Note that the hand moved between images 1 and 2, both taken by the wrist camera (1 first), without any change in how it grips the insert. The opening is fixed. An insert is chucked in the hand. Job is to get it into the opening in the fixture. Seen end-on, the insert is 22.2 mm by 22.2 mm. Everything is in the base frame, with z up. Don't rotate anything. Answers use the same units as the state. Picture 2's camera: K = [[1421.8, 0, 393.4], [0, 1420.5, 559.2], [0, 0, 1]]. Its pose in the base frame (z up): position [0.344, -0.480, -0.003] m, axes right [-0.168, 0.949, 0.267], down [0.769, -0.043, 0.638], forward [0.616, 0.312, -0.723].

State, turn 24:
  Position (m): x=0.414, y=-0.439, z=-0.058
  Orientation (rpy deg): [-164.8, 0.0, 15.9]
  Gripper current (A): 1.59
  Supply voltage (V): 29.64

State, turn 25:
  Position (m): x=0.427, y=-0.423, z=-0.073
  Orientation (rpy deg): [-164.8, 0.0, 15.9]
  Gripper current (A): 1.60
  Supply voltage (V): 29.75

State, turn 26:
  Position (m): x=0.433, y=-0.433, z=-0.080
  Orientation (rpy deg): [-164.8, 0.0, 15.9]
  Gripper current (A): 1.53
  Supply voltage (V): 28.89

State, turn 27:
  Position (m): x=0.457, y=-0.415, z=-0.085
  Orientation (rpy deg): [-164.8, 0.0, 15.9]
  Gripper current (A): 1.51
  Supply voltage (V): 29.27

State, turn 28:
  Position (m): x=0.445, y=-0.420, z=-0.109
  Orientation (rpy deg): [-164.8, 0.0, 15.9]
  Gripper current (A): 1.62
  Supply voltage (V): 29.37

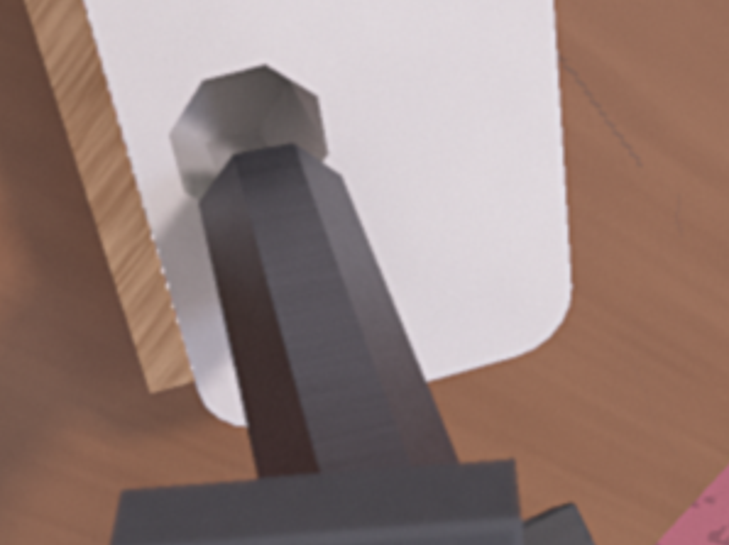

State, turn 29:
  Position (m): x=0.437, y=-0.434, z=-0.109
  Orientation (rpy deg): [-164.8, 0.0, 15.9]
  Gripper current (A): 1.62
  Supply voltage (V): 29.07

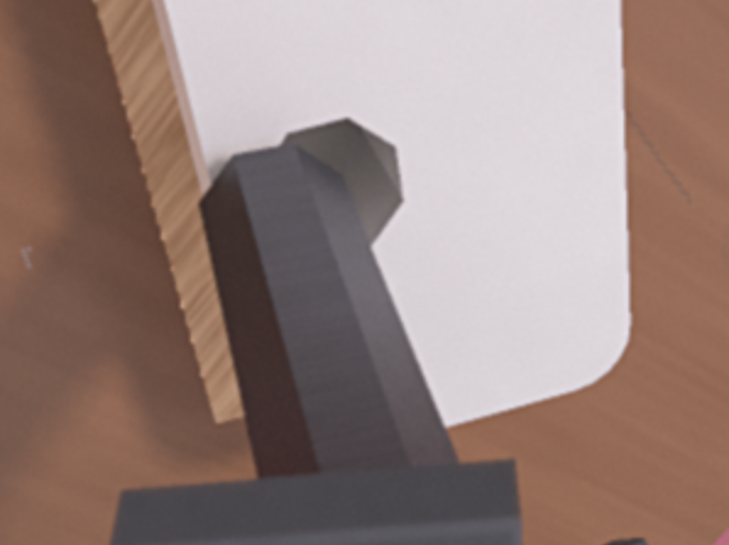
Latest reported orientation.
[-164.8, 0.0, 15.9]
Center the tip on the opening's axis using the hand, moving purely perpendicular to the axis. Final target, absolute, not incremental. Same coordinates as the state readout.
x=0.435, y=-0.424, z=-0.109
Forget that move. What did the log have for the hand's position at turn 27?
x=0.457, y=-0.415, z=-0.085
